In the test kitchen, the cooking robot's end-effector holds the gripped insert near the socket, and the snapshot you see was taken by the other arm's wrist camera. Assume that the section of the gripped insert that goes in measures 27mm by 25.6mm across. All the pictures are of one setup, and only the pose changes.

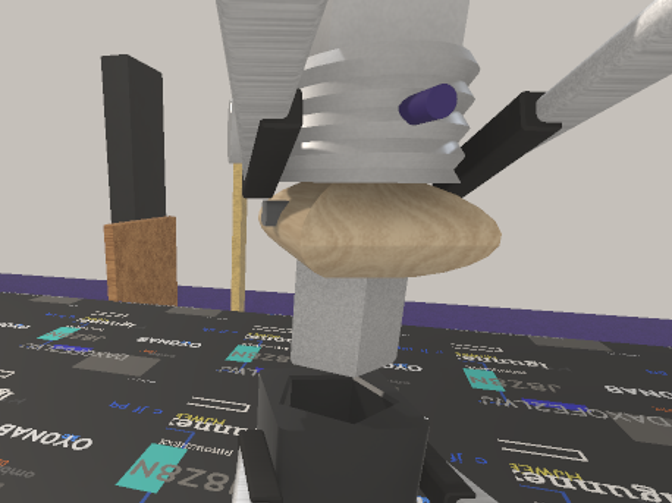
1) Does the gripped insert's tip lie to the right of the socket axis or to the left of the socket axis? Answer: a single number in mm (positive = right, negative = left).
0.0

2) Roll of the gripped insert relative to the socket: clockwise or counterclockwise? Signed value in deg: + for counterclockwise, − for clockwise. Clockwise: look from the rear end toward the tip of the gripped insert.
0.0
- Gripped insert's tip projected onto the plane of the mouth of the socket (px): [334, 394]
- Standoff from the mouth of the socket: 10.6 mm

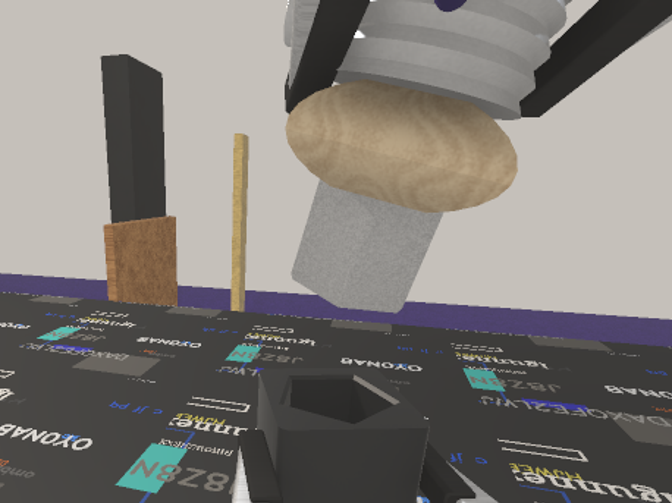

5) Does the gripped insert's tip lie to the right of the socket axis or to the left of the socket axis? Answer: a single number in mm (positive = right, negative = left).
0.1

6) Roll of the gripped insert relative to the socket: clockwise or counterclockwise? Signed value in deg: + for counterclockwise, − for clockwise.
-22.4
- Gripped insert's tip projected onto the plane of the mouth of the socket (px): [334, 395]
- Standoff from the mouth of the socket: 28.4 mm

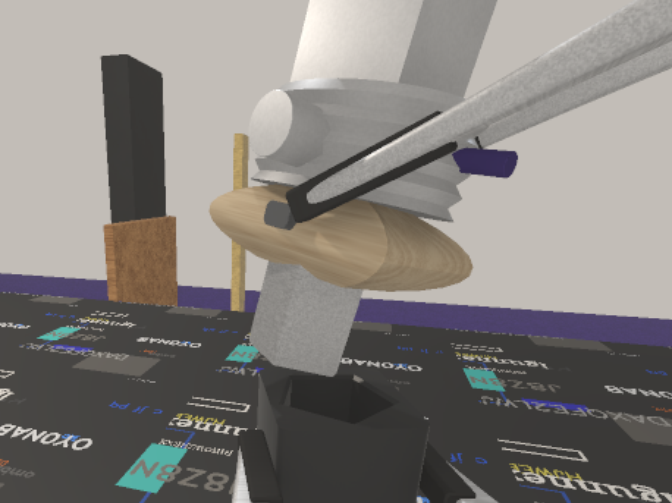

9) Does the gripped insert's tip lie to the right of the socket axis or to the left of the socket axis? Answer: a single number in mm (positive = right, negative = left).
-11.1
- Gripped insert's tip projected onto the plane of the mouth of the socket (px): [294, 381]
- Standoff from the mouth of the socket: 7.5 mm
